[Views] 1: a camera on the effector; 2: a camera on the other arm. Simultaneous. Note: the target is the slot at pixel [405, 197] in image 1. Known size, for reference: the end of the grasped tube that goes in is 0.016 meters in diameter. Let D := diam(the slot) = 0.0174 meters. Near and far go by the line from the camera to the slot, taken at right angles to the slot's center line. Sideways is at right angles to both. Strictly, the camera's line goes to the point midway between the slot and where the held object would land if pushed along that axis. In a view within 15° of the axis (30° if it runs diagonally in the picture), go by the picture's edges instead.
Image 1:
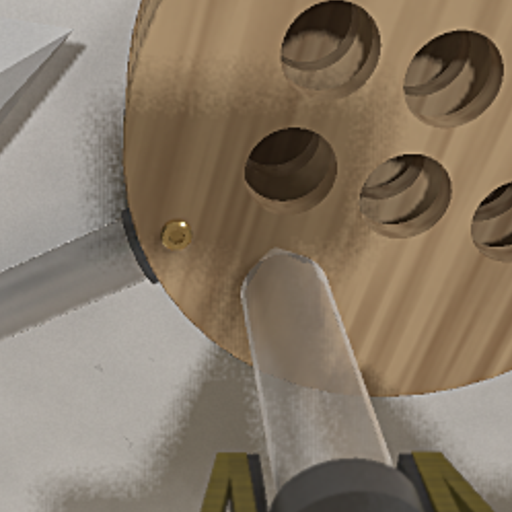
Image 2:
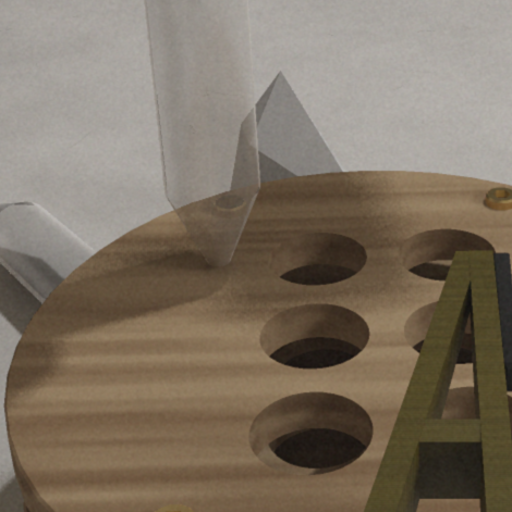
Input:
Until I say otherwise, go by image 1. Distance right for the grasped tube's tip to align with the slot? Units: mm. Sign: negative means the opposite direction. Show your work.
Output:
Leading end at (275, 257), slot at (405, 197)
Gap along the axis ≈ 1.5 mm
Pushed straight in, it lands at (274, 253)
Its miss has a component of 142.4 px left
Scale that way ≈ 5.32 px/mm
Offset = 142.4 / 5.32 = 26.8 mm
Answer: 26.8

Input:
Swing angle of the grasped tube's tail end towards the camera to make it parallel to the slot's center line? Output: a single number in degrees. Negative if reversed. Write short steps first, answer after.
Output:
If it were straight, the grasped tube would be seen about 28° from end-on
It's seen about 28° from end-on
Its tail end leans 28 - 28 = 0°
Answer: 0
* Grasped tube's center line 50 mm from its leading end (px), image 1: (314, 407)
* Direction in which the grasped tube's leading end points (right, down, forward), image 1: [0.02, -0.53, 0.84]
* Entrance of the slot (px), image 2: (314, 334)
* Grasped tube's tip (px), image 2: (219, 260)
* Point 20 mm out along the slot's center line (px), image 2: (309, 225)
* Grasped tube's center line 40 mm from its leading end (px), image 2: (200, 45)
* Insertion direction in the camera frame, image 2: [0.01, 0.91, 0.42]
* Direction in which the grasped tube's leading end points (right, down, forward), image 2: [0.01, 0.91, 0.42]
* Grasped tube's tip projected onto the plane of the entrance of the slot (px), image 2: (219, 267)

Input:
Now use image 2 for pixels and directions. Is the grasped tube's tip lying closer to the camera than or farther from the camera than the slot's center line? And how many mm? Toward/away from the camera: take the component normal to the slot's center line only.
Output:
Farther, 22.3 mm

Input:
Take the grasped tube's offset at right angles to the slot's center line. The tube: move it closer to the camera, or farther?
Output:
Closer
